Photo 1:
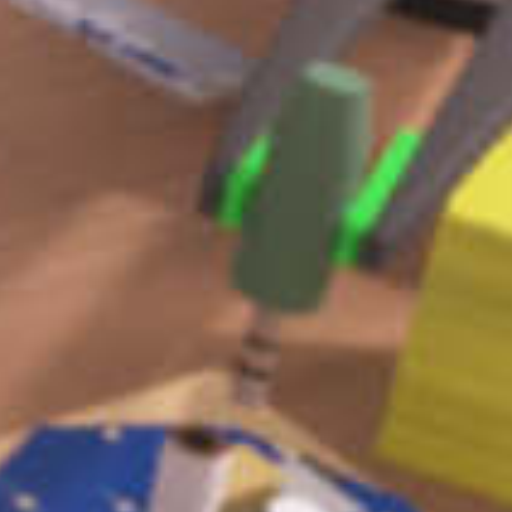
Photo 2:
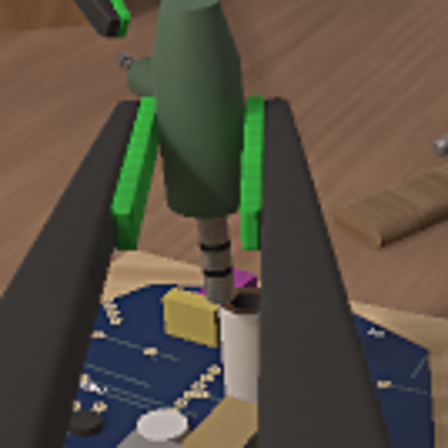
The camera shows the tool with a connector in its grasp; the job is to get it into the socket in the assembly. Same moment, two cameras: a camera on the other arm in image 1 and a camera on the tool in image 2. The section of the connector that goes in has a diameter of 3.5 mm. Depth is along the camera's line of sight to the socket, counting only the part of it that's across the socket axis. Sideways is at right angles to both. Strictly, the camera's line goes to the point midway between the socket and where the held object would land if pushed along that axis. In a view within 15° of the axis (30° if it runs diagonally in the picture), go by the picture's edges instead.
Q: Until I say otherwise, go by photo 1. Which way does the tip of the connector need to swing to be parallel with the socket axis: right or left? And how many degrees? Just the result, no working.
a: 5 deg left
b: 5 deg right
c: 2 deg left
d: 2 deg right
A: d

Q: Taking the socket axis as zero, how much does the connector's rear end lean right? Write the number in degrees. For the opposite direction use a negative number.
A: 2

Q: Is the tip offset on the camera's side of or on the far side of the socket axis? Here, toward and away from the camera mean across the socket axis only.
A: far side

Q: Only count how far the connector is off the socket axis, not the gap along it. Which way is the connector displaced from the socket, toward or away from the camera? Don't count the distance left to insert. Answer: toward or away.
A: away
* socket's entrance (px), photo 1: (198, 441)
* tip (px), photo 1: (243, 402)
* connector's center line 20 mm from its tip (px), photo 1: (290, 238)
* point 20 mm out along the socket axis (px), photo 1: (237, 275)
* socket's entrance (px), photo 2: (246, 300)
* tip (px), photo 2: (221, 300)
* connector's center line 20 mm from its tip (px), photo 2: (204, 152)
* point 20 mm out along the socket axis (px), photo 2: (238, 159)
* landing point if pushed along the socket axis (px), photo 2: (222, 322)
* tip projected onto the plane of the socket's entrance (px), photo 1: (237, 428)

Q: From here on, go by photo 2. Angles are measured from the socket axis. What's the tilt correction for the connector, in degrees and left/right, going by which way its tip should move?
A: 2° left
